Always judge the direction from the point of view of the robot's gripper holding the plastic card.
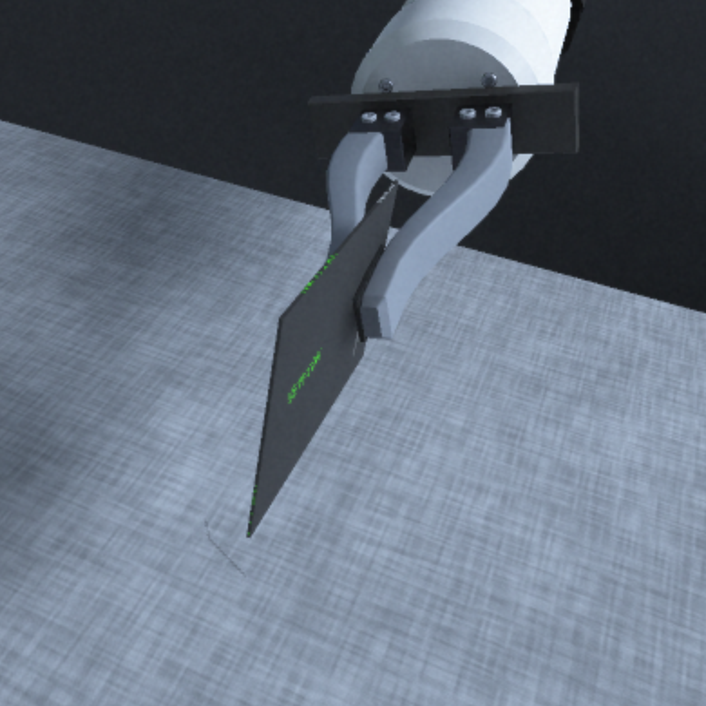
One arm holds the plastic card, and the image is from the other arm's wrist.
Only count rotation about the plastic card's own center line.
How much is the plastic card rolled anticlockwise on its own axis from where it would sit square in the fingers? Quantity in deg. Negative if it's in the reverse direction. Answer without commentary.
15
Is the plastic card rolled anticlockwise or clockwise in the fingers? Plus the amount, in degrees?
Anticlockwise, 15°
